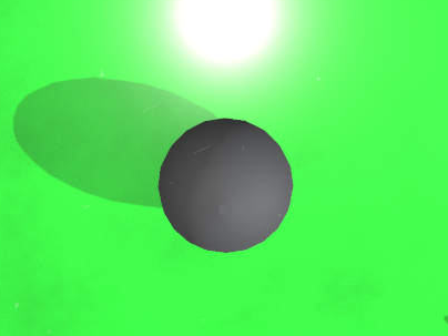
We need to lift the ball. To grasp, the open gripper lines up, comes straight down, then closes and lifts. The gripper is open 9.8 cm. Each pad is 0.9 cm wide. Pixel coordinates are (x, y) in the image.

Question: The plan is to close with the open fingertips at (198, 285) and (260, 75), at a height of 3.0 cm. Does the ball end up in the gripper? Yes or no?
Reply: Yes
